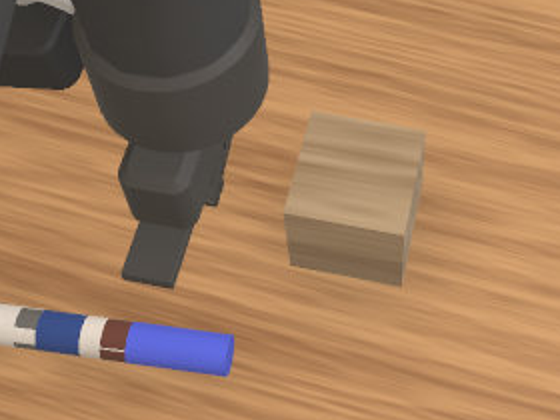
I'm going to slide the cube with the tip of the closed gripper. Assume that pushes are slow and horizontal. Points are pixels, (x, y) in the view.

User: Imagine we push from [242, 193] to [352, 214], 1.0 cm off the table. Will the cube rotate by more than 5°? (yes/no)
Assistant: no
